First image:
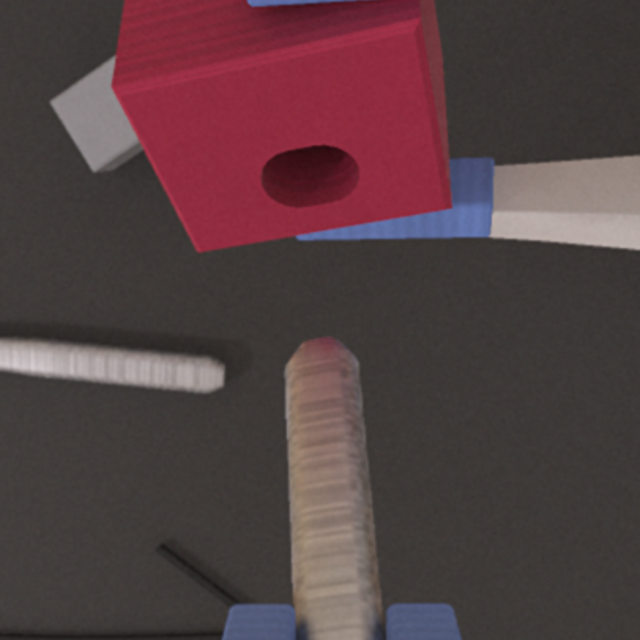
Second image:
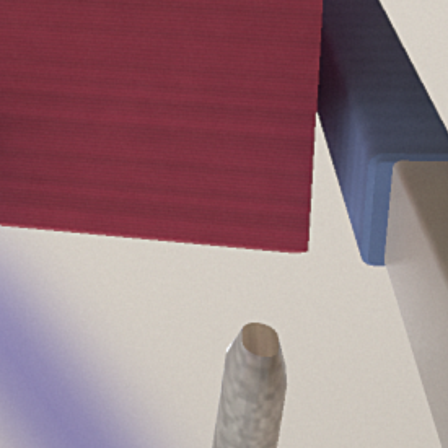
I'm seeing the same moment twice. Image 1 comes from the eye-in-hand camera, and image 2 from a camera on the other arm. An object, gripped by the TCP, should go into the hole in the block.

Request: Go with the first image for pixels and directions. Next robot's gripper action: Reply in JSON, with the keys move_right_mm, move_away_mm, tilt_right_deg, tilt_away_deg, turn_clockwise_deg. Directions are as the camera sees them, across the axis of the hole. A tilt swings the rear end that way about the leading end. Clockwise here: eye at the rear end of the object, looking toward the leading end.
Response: {"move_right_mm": -2.1, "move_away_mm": -8.8, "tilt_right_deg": -3, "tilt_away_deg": 7, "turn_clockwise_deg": -2}
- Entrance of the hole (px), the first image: (310, 177)
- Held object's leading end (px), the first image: (320, 348)
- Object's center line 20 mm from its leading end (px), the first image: (327, 457)
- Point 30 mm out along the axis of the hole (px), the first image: (306, 338)
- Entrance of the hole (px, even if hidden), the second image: (190, 144)
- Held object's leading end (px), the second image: (260, 339)
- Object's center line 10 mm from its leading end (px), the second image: (249, 413)
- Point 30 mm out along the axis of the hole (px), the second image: (185, 365)
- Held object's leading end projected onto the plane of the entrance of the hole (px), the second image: (269, 149)
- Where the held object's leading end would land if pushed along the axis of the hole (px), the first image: (322, 219)
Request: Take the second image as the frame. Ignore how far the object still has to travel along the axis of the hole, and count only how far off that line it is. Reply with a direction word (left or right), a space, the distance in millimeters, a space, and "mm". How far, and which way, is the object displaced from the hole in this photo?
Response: right 9.0 mm
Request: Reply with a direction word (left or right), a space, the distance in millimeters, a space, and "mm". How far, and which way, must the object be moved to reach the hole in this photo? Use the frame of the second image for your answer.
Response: left 9.0 mm
